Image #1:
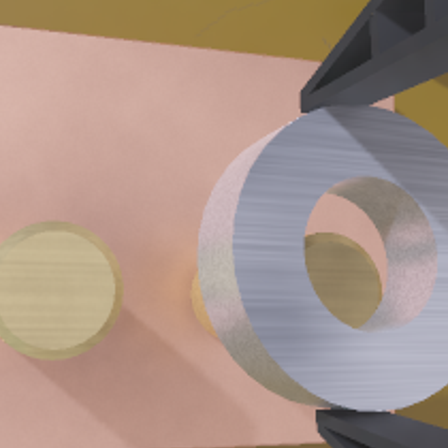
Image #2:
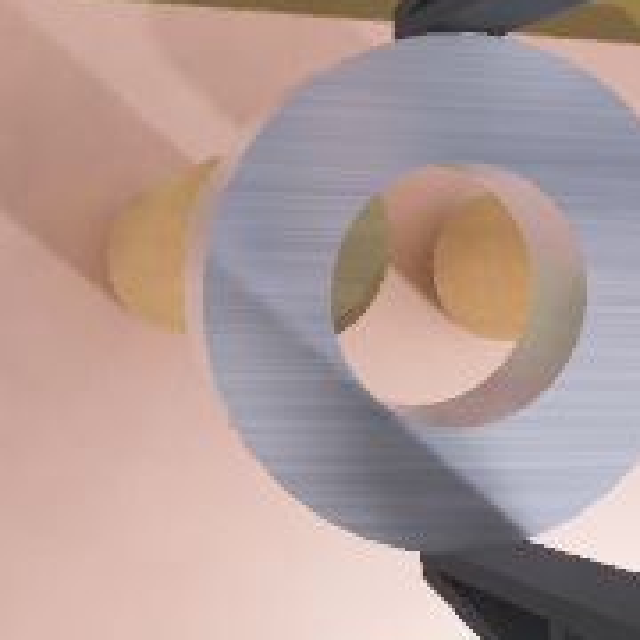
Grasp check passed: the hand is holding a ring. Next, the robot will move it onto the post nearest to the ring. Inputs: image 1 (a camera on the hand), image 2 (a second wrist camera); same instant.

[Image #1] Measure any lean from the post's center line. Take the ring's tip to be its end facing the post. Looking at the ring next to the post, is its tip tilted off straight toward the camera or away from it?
Its tip is tilted off toward the camera.
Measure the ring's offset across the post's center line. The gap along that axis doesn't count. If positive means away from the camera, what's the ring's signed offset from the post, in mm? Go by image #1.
-8.4 mm
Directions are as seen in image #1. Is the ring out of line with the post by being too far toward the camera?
Yes
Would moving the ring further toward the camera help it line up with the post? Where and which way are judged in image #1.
No
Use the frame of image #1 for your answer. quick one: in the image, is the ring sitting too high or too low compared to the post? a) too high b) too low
a
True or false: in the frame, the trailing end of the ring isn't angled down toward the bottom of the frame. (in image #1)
True
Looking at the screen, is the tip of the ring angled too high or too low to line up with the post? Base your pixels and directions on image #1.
Too low
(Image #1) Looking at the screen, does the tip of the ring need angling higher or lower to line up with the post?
Higher
